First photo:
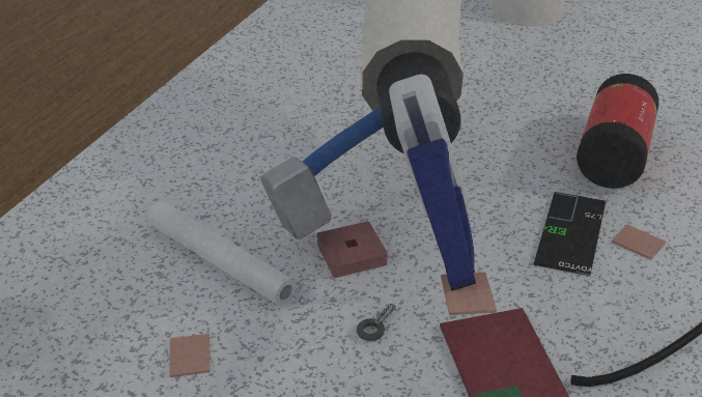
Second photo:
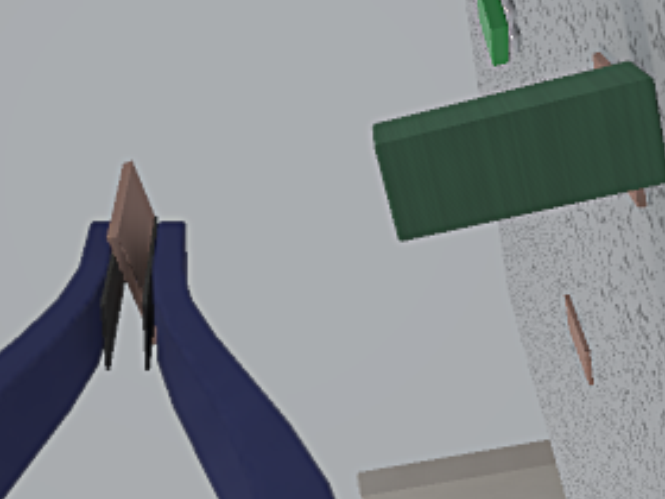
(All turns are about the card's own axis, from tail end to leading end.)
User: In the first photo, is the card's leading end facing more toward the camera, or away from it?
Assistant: Toward
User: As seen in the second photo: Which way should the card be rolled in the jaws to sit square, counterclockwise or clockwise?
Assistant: Clockwise
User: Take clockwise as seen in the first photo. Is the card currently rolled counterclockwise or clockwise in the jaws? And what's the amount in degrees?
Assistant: Clockwise, 18°
